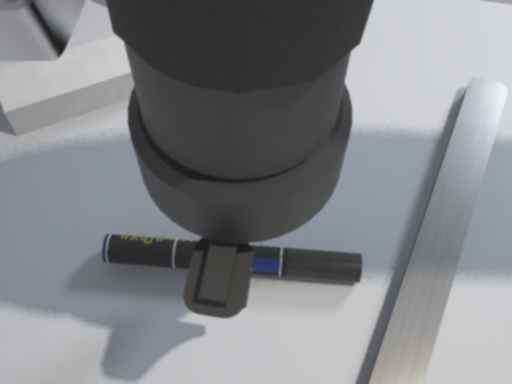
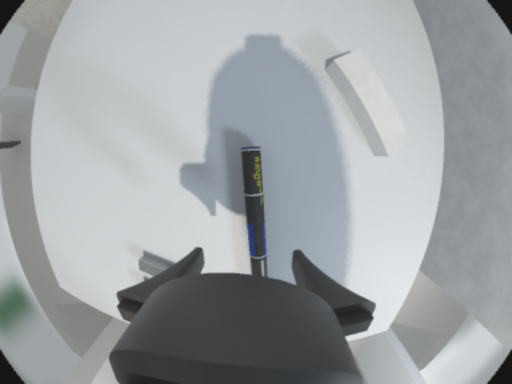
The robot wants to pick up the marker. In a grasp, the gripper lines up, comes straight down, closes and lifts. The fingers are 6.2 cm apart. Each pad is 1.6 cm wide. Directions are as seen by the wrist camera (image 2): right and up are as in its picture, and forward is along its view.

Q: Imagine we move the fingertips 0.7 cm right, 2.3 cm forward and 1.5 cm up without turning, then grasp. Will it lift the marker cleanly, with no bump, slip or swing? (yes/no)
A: no
